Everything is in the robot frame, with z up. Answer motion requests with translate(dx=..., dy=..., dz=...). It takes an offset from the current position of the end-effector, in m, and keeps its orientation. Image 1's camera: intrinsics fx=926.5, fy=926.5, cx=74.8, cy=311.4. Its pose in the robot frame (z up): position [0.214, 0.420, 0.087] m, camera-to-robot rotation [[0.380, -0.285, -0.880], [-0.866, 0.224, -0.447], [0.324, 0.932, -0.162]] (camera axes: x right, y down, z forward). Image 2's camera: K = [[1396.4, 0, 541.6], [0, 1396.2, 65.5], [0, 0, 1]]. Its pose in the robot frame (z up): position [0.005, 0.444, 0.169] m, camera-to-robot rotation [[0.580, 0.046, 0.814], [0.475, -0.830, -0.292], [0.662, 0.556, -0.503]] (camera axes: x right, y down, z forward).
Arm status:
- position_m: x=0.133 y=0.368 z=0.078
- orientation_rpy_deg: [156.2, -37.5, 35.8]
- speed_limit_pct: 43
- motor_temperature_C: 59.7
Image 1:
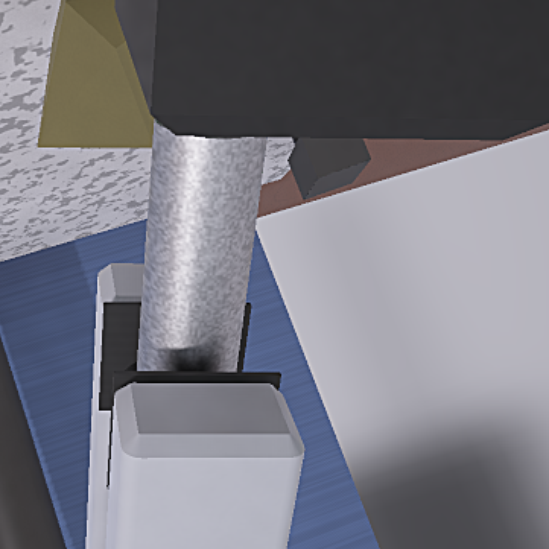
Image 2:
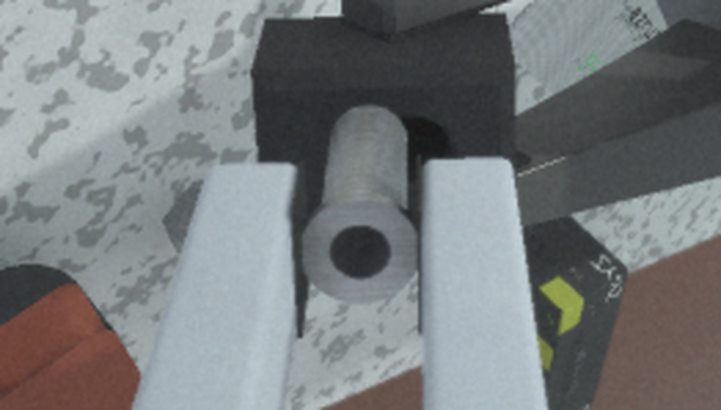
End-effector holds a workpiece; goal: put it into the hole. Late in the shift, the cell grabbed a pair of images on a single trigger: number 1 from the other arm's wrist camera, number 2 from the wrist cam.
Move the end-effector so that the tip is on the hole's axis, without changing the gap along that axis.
translate(dx=0.005, dy=-0.001, dz=0.005)

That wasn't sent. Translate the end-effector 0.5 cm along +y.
translate(dx=0.000, dy=0.005, dz=0.000)
